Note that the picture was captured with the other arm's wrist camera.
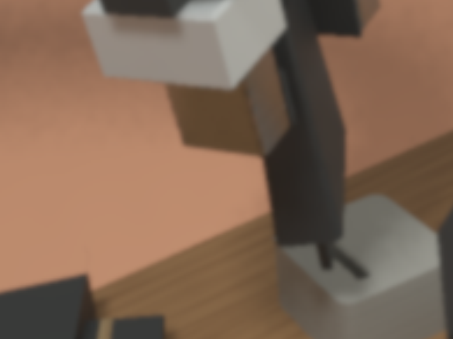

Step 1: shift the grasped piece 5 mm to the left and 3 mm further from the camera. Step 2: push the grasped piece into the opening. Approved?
No. That move goes the wrong way. Swing the grasped piece's upper end 7° to the right and 5° further from the camera, pivoting on its tip. Roll it 35° anticlockwise, as seen from its upper end. Move the grasped piece 5 mm to the right and 3 mm further from the camera. Then push it straight in.
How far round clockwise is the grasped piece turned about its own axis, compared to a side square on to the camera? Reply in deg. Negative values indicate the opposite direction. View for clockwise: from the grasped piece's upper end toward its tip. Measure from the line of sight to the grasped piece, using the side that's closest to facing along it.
+10
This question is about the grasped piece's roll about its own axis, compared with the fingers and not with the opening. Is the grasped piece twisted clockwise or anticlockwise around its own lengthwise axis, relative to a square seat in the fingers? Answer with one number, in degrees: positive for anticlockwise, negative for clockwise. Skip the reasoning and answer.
+23
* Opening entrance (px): [345, 259]
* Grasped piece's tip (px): [328, 248]
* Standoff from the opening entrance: 6 mm
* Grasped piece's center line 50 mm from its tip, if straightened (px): [319, 92]
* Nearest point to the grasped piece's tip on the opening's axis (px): [344, 242]
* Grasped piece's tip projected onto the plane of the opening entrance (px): [329, 265]
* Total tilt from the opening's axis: 9°
